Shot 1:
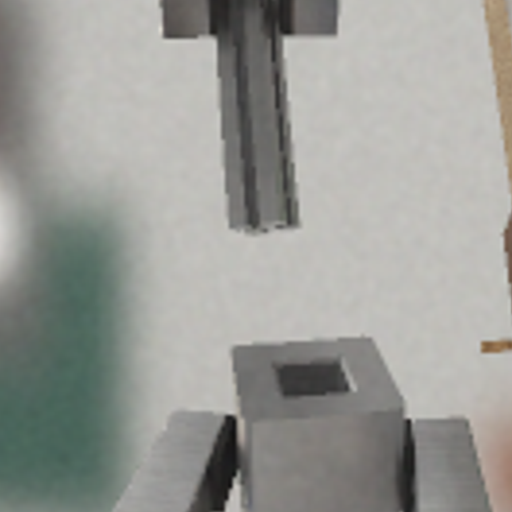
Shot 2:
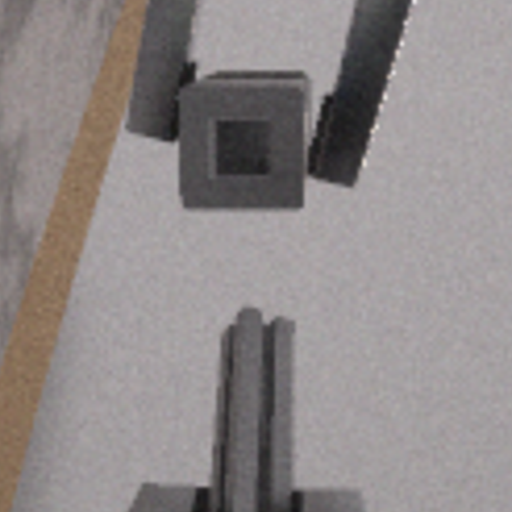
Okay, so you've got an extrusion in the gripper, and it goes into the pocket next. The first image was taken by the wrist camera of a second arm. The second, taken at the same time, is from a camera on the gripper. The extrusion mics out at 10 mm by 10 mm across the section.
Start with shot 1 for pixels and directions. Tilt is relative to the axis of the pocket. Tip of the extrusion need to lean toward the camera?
No

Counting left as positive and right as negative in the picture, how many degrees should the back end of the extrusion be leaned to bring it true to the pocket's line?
-5°

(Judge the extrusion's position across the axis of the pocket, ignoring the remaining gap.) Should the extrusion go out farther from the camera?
No

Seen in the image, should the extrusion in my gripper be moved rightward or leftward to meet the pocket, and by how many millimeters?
Rightward, 7.4 mm

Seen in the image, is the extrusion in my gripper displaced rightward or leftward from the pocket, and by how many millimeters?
Leftward, 7.4 mm
